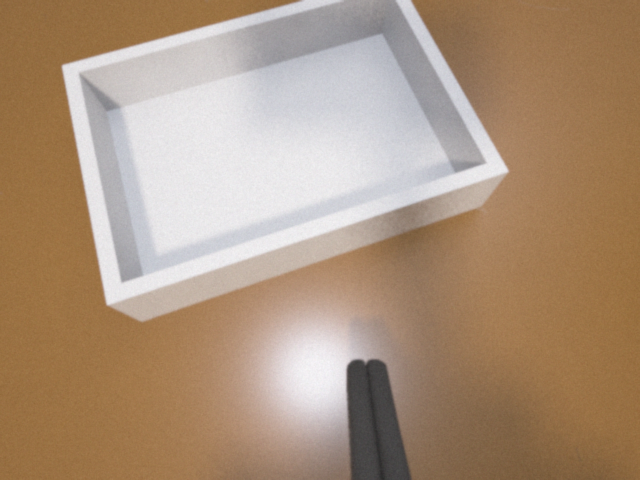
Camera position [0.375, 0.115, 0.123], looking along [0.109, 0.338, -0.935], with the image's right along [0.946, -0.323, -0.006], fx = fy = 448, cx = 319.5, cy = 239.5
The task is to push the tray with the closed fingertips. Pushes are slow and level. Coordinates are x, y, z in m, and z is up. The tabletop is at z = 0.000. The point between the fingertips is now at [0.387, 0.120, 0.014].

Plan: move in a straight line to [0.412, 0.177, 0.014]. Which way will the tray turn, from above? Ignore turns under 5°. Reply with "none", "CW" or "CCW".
CCW
